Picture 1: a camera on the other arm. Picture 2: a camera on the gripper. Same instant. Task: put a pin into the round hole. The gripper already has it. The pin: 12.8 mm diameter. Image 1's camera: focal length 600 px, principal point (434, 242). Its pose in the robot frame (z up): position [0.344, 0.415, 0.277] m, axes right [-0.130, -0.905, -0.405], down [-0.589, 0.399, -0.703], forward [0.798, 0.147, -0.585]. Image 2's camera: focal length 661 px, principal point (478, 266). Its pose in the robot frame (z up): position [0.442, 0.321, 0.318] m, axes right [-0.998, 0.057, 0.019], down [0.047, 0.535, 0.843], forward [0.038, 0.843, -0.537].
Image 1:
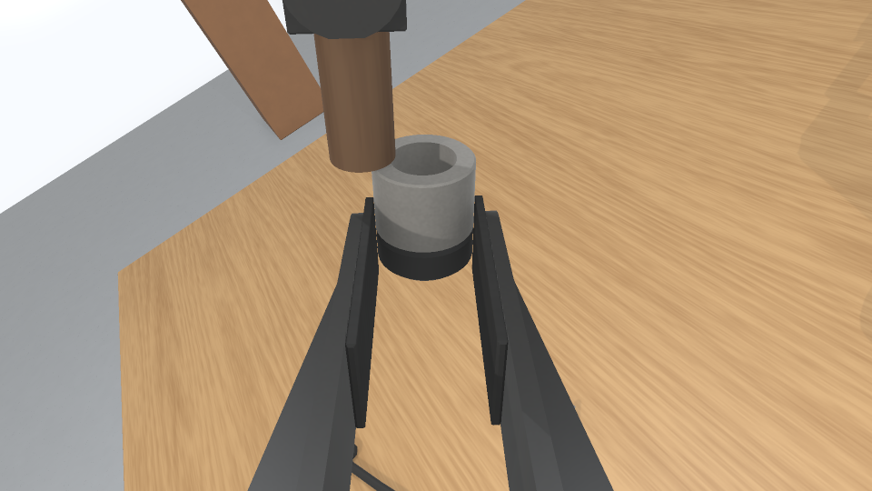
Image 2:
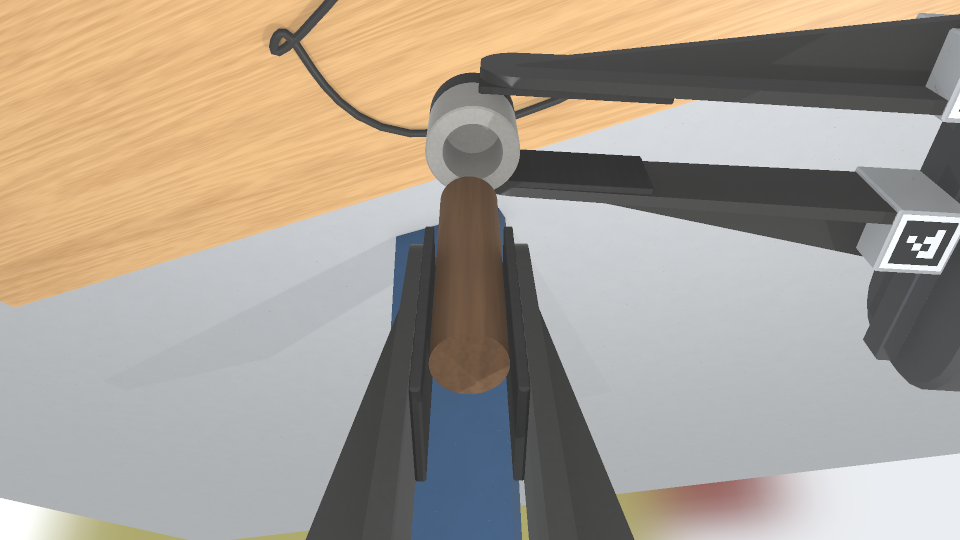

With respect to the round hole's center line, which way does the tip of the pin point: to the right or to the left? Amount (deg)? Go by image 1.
0 degrees
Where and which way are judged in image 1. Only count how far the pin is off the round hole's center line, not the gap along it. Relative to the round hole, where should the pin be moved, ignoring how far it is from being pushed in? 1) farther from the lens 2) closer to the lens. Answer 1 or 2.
2
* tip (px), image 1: (362, 155)
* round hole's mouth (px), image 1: (423, 158)
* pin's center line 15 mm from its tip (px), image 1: (356, 81)
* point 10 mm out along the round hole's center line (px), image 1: (422, 110)
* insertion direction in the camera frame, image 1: [0.00, 0.79, 0.61]
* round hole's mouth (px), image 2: (472, 152)
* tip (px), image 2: (468, 202)
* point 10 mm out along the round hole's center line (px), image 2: (473, 172)
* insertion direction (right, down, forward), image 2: [-0.01, -0.56, 0.83]
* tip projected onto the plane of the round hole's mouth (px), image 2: (468, 201)
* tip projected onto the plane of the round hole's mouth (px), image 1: (363, 158)
